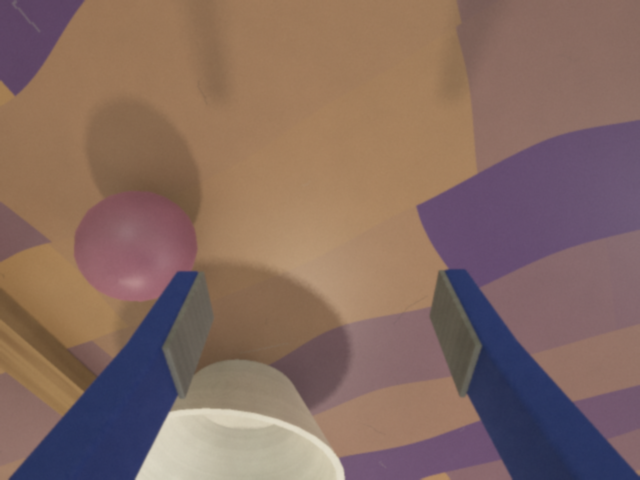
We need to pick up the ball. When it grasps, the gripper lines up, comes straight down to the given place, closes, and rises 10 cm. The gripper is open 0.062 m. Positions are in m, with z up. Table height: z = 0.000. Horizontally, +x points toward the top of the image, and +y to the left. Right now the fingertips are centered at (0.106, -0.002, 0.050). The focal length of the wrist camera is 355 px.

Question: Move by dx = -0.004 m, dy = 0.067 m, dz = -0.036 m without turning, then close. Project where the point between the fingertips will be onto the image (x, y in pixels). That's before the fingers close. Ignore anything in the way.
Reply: (139, 239)

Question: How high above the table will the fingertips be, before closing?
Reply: 0.014 m

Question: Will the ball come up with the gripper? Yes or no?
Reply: Yes

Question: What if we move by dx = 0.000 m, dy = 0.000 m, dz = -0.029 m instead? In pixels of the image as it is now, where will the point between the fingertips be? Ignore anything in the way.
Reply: (321, 240)

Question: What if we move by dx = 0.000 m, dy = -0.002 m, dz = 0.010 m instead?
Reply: (329, 320)
